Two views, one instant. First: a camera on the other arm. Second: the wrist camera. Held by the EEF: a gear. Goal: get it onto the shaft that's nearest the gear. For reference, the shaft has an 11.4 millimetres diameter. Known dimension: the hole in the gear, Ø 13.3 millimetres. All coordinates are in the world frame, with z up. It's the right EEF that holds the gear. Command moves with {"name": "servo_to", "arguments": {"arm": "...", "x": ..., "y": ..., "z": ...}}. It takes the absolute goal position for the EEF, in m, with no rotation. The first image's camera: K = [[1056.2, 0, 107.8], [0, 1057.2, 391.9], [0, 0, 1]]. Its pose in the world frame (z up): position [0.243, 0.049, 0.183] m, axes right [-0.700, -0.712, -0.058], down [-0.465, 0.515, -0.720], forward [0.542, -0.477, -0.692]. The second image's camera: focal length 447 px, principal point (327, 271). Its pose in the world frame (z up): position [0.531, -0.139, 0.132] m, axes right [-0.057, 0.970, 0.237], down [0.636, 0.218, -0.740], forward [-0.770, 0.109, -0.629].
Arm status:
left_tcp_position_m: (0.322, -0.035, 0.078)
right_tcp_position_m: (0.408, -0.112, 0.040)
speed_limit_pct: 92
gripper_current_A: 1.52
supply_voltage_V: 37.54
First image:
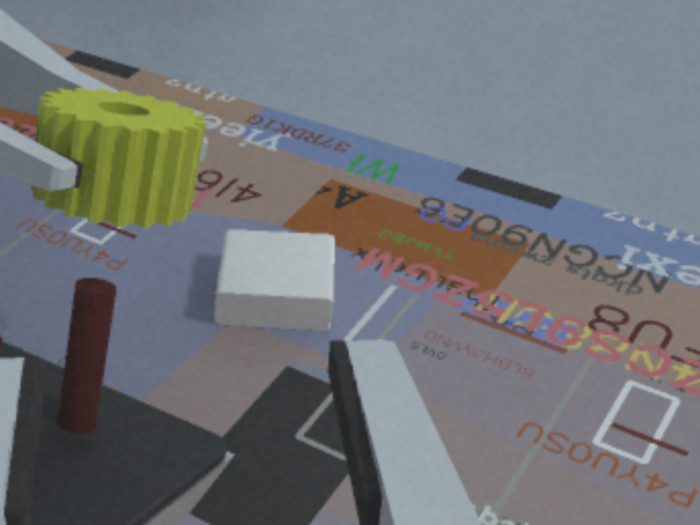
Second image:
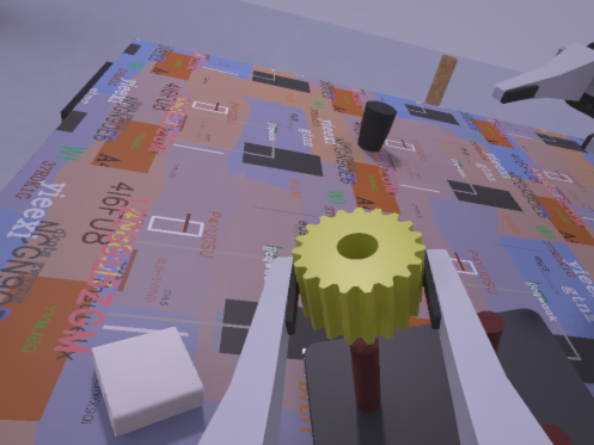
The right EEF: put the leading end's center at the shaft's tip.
{"name": "servo_to", "arguments": {"arm": "right", "x": 0.407, "y": -0.104, "z": 0.017}}
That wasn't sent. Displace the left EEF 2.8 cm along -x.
{"name": "servo_to", "arguments": {"arm": "left", "x": 0.294, "y": -0.035, "z": 0.078}}
